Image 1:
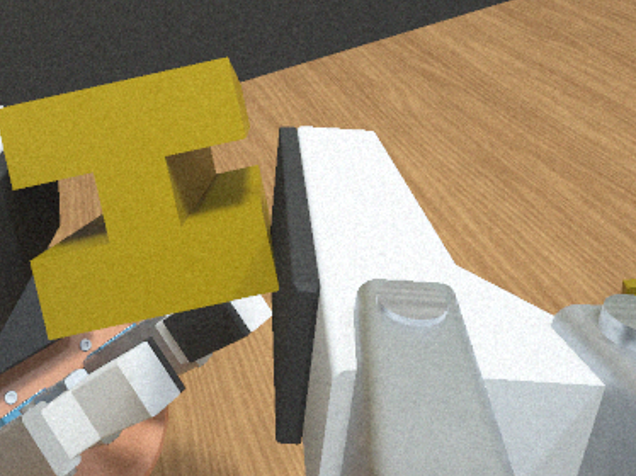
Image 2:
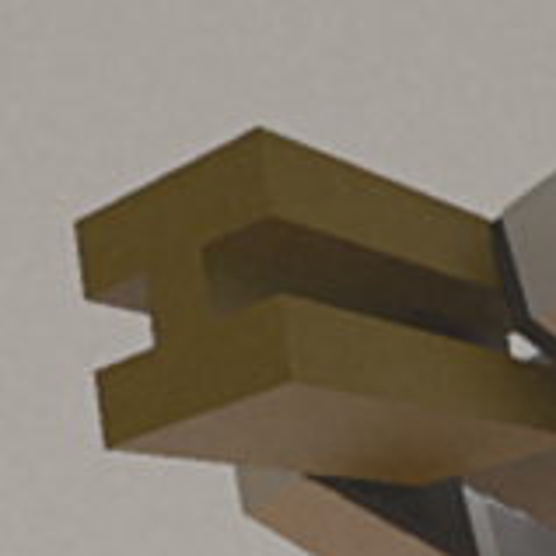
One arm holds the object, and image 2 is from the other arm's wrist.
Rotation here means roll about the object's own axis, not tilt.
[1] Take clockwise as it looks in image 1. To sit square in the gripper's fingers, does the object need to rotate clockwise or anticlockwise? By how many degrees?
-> clockwise, 16.3°
